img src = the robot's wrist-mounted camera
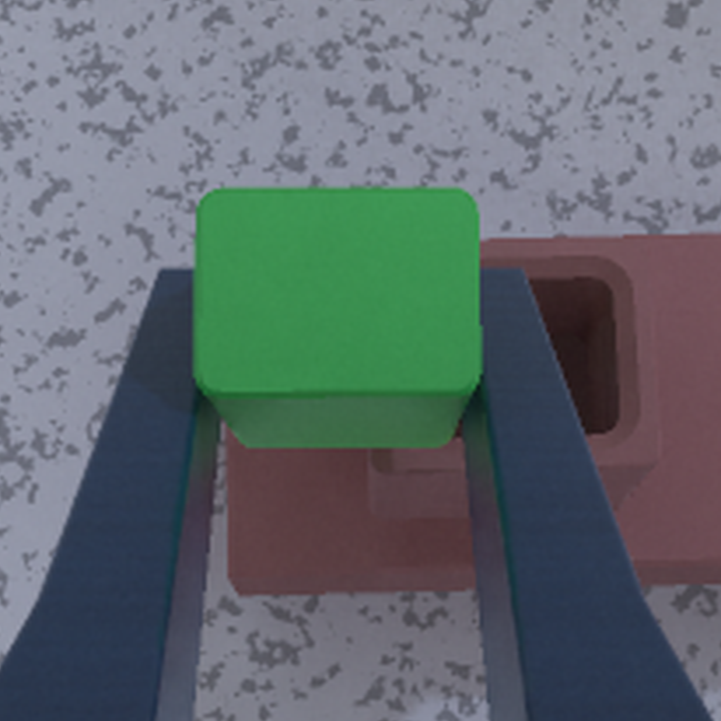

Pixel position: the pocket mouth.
(511, 353)
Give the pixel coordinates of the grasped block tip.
(344, 367)
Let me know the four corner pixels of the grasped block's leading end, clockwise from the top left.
(240, 292), (447, 291), (449, 443), (239, 444)
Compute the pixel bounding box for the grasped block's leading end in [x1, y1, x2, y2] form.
[239, 291, 449, 444]
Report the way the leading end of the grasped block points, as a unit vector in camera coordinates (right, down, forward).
[0.01, 0.15, 0.99]
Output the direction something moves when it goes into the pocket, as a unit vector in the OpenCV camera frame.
[0.01, 0.24, 0.97]
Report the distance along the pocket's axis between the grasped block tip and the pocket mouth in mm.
Hard to tell when looking along the axis: roughly 0 to 12 mm. A side view would settle it.
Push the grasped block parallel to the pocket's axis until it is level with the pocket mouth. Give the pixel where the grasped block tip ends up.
(345, 384)
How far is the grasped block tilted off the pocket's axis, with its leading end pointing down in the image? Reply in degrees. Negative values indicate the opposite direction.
-5
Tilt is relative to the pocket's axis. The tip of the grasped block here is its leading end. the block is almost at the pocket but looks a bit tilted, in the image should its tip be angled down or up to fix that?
its tip should be angled down.
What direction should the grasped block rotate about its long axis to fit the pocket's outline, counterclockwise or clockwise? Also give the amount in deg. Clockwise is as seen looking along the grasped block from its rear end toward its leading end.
counterclockwise, 1°
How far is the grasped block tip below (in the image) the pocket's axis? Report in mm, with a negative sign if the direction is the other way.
3
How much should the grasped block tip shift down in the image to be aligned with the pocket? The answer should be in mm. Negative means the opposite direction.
-3
